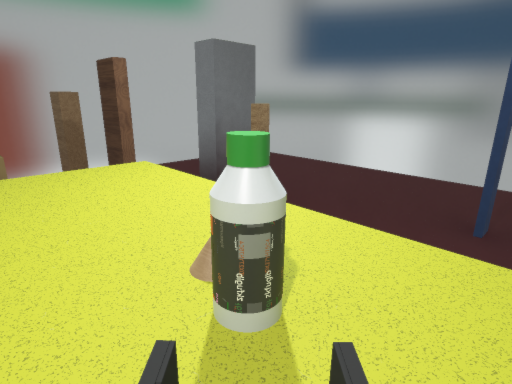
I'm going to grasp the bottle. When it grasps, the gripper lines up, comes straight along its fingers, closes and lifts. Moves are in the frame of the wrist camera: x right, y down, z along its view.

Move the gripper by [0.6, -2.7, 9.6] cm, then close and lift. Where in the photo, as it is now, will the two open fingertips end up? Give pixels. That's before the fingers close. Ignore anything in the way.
[221, 247] and [306, 247]

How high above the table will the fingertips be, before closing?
5.5 cm

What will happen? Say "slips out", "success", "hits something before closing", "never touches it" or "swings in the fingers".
hits something before closing
